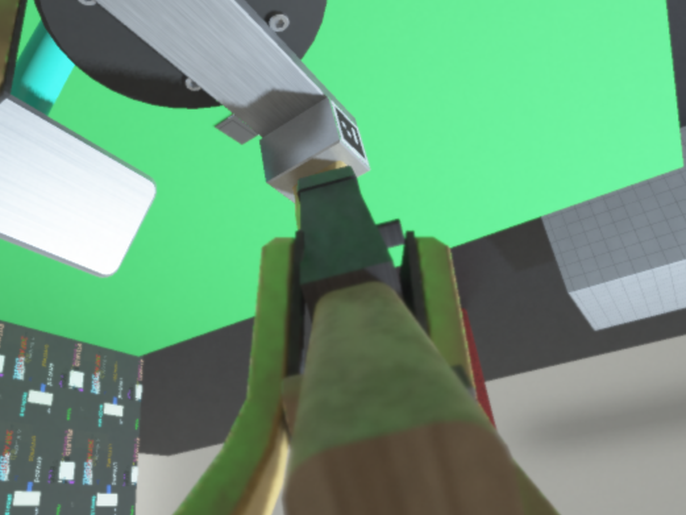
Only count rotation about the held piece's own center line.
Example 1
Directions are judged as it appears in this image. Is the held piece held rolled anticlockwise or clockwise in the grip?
anticlockwise
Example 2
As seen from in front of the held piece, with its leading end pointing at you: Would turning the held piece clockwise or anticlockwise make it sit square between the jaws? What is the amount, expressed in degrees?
14° anticlockwise
